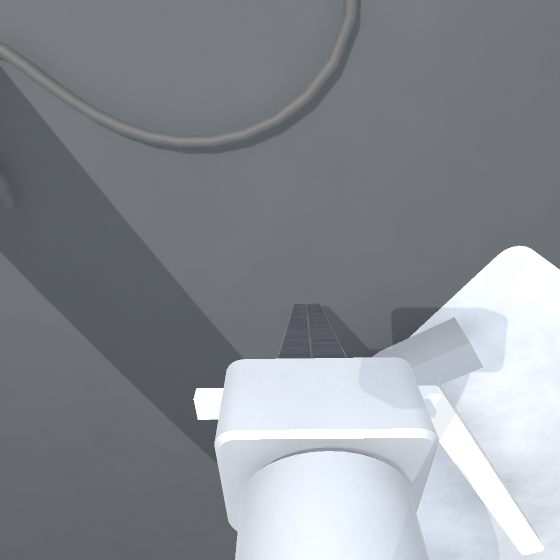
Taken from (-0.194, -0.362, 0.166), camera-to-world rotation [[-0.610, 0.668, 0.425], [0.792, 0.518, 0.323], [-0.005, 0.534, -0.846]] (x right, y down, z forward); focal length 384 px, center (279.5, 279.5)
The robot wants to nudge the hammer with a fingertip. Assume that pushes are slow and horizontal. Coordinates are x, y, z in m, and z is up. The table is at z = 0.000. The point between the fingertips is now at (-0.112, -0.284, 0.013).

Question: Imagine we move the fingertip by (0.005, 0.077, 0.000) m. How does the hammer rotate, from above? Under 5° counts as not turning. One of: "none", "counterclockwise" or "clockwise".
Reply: none

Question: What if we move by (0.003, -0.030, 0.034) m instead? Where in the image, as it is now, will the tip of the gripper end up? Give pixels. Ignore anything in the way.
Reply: (248, 326)

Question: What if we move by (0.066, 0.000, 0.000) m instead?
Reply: (231, 382)

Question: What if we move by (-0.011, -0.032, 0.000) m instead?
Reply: (267, 257)
